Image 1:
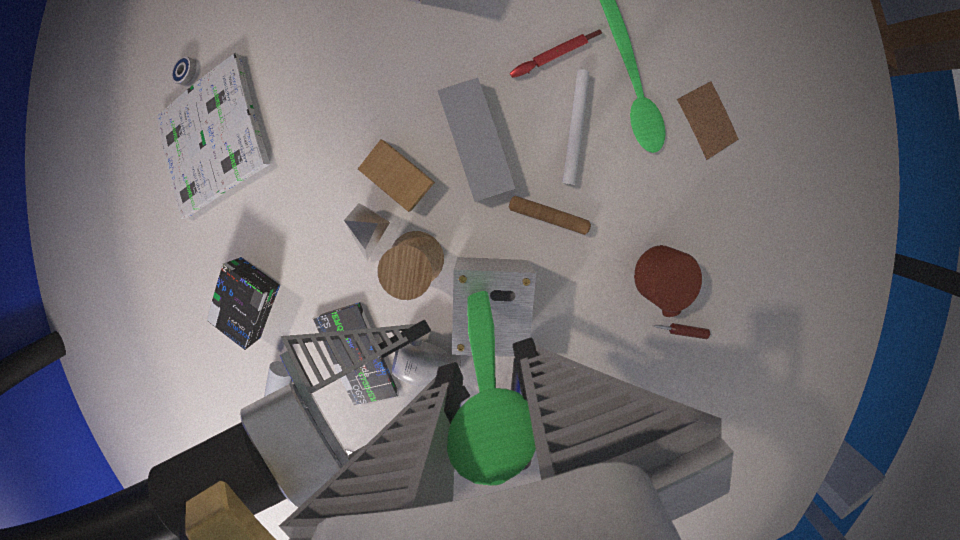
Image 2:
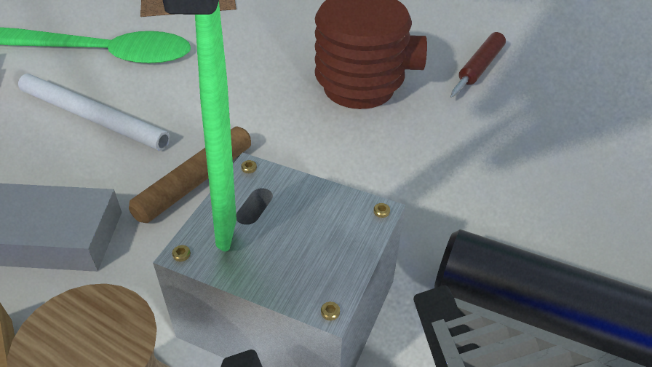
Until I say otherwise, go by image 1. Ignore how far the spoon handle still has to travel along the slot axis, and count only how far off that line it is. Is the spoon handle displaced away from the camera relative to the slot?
No

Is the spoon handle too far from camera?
No

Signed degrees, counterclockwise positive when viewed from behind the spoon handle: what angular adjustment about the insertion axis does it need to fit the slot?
-20

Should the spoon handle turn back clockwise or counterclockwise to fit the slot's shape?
clockwise

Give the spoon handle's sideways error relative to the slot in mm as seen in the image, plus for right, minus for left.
-14.7 mm

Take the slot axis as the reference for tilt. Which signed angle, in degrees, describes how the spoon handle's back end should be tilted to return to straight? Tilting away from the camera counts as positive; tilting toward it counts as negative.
-2°

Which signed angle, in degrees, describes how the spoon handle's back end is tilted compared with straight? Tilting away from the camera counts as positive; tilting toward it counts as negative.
+2°

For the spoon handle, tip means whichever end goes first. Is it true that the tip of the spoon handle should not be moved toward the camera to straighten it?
Yes

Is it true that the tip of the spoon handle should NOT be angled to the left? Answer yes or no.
yes
